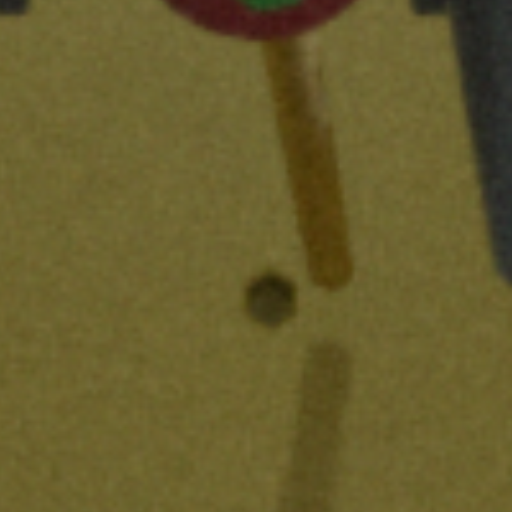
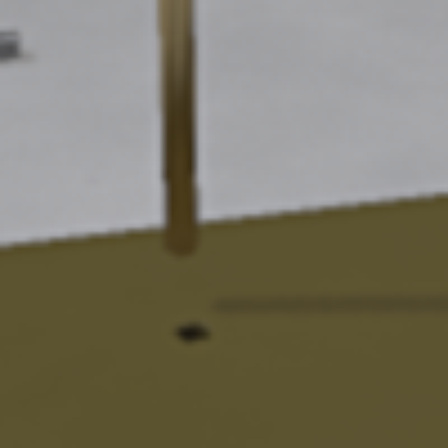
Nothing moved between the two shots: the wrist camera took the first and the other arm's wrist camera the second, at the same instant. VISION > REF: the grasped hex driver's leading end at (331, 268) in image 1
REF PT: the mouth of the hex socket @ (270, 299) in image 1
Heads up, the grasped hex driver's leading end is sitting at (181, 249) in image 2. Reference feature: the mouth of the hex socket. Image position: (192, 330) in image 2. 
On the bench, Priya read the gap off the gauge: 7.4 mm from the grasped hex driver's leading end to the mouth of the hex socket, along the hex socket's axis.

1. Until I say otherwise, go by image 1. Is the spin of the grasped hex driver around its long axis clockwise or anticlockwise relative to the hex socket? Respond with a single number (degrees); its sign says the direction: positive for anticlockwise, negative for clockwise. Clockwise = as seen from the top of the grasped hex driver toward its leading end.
-2
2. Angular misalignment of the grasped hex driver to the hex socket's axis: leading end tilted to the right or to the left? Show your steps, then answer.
Leading end at (331, 268)
50 mm back along its center line: (285, 22)
If it were straight, that would be at (352, 49)
The difference has a component of 66.9 px to the left
At about 15.13 px/mm, that's 66.9 / 15.13 = 4.4 mm
Its top leans asin(4.4 / 50) = 5° that way, so its leading end points to the right
Answer: right
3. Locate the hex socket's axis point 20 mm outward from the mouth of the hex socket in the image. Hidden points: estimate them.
(273, 223)
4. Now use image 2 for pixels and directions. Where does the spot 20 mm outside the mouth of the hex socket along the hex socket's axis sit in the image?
(193, 161)
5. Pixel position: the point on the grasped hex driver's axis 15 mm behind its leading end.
(179, 127)
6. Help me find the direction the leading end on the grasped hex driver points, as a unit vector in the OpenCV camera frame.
[0.04, 0.81, 0.58]
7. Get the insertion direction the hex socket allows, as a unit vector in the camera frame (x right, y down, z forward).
[0.02, 0.86, 0.51]
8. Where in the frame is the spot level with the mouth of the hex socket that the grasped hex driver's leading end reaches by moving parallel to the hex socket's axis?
(181, 309)
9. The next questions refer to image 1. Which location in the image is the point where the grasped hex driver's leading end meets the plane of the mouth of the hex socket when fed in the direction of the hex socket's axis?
(328, 295)
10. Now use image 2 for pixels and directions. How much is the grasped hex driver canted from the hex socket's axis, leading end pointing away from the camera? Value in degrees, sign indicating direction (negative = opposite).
5
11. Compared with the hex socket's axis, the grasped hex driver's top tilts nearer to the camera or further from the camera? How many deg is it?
5° nearer
